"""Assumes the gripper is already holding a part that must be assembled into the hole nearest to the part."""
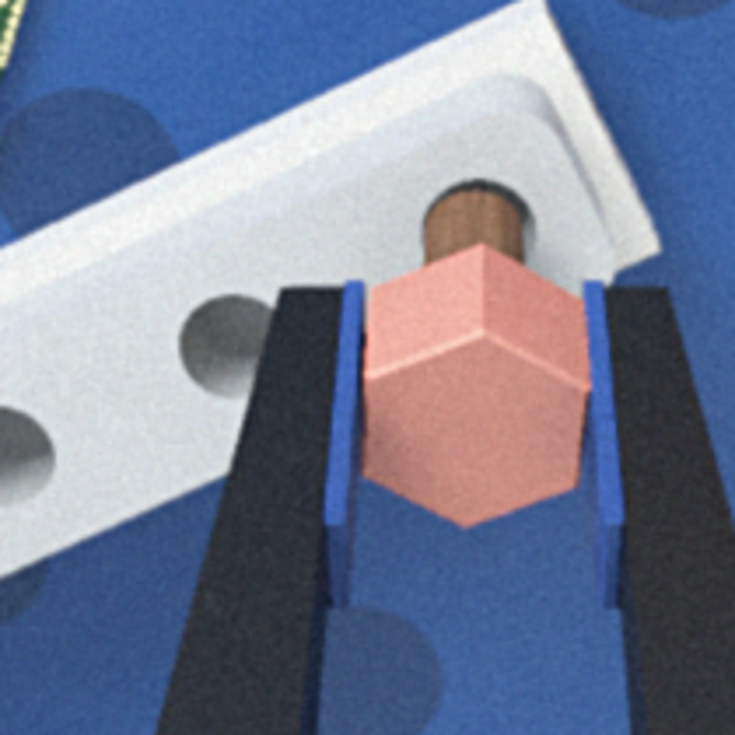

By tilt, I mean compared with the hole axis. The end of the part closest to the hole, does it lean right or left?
It leans right.
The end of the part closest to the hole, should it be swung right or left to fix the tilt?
It should be swung left.
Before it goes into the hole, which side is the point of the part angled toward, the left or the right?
It's angled toward the right.
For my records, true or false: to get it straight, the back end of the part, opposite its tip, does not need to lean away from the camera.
True
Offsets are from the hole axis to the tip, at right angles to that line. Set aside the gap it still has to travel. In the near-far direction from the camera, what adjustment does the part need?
Move it farther from the camera.
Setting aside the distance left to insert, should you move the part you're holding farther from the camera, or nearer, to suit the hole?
Farther
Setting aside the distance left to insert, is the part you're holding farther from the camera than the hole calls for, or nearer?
Nearer
